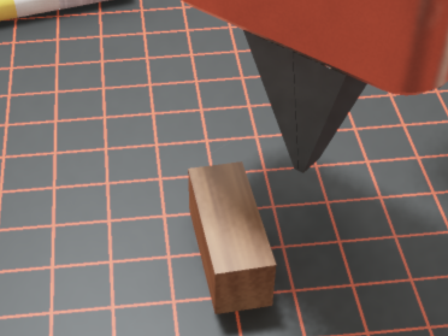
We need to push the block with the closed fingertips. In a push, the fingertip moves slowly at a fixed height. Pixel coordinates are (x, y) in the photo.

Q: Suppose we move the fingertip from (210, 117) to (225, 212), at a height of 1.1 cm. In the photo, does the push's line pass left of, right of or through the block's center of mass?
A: Through it

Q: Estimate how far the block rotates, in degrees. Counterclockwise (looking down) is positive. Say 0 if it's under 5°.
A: 0
